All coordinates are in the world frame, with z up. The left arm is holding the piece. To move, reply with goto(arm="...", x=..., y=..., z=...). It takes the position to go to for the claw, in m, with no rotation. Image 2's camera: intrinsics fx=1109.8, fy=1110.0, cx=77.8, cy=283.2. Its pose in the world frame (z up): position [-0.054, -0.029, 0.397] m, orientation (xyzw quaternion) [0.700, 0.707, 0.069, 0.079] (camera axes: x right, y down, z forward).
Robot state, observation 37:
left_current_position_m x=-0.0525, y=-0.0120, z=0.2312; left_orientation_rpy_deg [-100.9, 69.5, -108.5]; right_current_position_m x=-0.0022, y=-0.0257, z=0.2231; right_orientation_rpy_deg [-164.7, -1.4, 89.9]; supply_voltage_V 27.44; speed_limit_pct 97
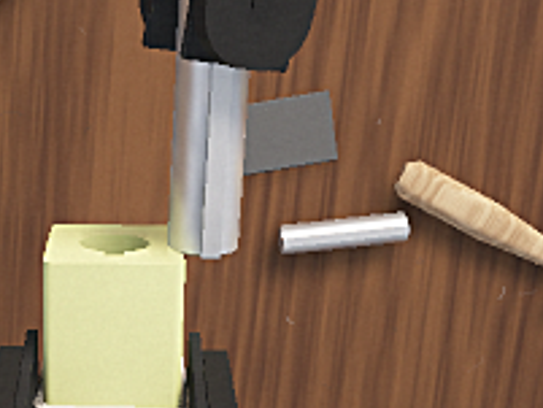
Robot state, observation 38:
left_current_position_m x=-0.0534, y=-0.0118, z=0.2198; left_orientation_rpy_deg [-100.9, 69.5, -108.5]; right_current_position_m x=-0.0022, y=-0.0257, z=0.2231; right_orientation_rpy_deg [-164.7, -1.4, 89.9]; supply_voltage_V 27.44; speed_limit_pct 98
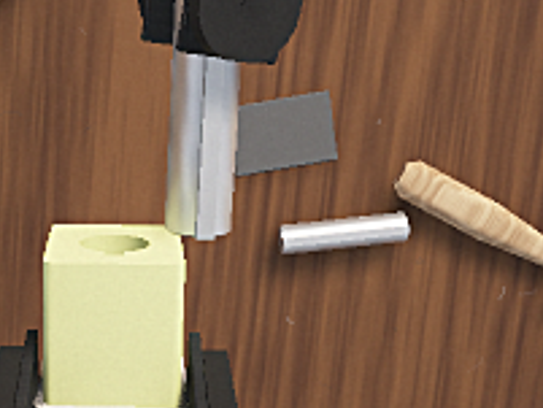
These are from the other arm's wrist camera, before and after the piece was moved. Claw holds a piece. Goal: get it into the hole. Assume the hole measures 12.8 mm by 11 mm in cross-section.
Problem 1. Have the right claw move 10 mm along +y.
goto(arm="right", x=-0.0022, y=-0.0157, z=0.2231)
